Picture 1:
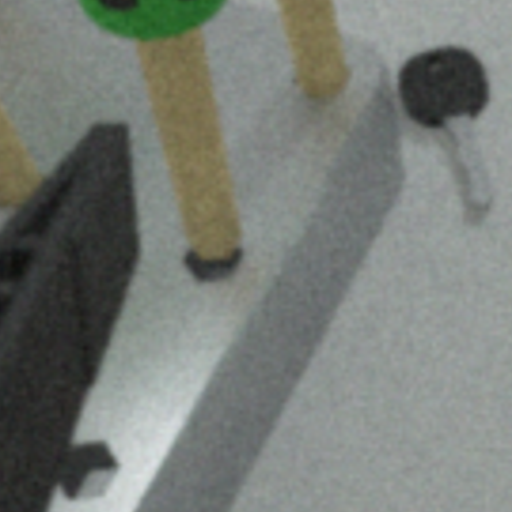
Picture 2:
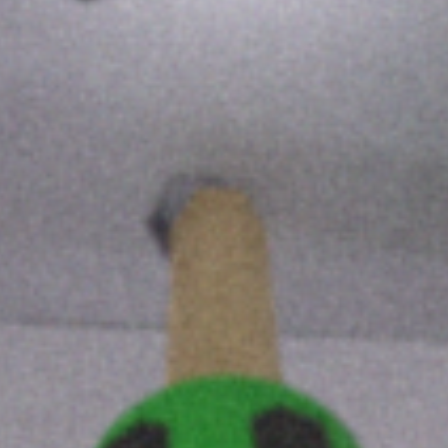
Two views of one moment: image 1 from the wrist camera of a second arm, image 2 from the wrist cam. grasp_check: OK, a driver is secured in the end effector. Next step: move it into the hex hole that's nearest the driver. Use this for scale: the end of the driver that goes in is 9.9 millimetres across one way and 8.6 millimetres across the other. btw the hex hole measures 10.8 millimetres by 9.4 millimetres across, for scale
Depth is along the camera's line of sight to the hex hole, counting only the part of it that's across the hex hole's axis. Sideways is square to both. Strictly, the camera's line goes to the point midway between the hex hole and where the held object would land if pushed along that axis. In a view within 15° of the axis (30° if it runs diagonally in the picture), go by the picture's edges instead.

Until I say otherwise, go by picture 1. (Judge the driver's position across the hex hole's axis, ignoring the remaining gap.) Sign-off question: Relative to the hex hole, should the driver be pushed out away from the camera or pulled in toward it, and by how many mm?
In toward the camera, 1.7 mm
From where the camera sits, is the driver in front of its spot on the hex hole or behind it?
behind
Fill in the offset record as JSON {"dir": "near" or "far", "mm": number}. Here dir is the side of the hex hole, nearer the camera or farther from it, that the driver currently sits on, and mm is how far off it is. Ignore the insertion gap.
{"dir": "far", "mm": 1.7}
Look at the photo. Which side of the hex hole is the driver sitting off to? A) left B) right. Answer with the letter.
B
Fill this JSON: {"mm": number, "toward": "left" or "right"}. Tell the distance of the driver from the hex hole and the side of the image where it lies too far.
{"mm": 1.4, "toward": "right"}
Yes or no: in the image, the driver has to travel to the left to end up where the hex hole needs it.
Yes
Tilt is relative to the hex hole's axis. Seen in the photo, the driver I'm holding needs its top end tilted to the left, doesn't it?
Yes
